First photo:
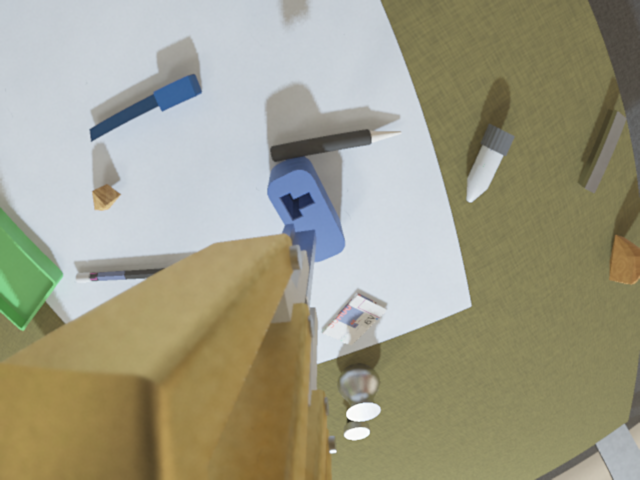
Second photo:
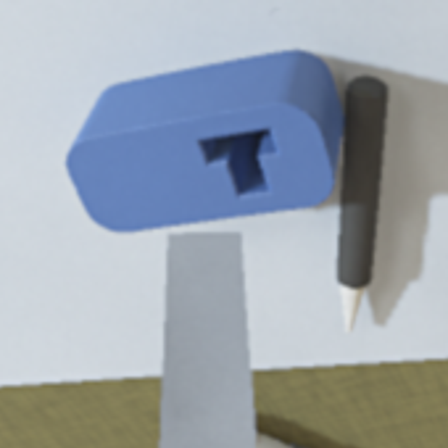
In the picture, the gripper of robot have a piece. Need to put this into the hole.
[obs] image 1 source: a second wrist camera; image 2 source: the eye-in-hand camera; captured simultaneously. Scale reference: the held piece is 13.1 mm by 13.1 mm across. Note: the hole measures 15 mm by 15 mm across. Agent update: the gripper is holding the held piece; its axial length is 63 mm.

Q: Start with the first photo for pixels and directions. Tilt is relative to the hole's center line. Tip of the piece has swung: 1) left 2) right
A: 2

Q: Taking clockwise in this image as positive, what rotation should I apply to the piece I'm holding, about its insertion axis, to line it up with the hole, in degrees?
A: -16.9°

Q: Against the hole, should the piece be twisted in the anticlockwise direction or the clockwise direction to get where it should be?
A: anticlockwise

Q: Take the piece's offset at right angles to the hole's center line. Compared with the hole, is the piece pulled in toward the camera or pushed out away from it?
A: Pushed out

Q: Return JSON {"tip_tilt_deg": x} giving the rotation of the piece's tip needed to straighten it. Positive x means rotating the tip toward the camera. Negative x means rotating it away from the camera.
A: {"tip_tilt_deg": 11.2}
